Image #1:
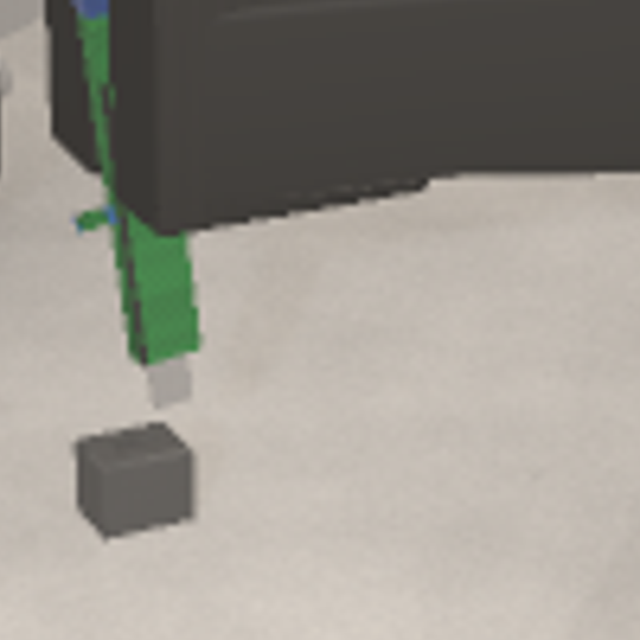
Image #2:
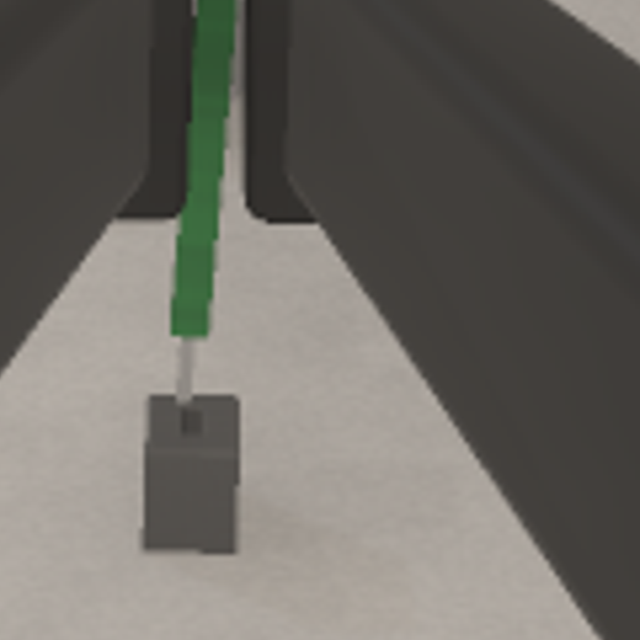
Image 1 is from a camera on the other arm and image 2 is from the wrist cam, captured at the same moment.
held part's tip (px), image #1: (173, 402)
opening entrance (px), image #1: (134, 442)
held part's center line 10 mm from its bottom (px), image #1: (157, 290)
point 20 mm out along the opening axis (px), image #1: (130, 215)
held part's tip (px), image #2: (183, 394)
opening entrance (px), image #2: (192, 420)
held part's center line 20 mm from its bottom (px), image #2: (210, 78)
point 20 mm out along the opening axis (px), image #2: (200, 121)
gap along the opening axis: 3.3 mm
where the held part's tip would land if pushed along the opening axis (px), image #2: (182, 444)
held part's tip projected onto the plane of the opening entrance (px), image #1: (173, 438)
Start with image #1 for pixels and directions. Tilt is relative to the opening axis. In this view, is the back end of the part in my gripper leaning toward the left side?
Yes
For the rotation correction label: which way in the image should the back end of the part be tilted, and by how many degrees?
Right, 7°
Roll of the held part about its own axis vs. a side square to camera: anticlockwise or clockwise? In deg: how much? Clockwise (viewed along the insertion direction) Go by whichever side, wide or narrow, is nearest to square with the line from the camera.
Unclear from this view: probably between 8 degrees clockwise and 63 degrees anticlockwise. I'd look again from closer, or from another side.
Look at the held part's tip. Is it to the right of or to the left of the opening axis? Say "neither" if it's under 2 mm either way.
right
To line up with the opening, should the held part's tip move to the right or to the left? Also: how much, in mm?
left, 3.3 mm
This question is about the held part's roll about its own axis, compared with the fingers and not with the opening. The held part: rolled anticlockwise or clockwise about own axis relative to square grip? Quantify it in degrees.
Unclear from this view: probably between 17 degrees clockwise and 19 degrees anticlockwise. I'd look again from closer, or from another side.
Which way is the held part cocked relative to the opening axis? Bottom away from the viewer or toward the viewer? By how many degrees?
0 degrees
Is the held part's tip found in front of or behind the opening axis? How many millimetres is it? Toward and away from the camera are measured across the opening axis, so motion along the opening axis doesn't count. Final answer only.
behind, 0.8 mm
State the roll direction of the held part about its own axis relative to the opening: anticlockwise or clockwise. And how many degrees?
Can't tell exactly from this view: somewhere between 21 degrees clockwise and 16 degrees anticlockwise. A closer look or another angle would help.
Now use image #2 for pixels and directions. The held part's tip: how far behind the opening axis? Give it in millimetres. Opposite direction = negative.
-3.4
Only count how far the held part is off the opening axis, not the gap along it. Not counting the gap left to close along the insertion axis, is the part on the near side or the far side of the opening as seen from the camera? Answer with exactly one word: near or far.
near
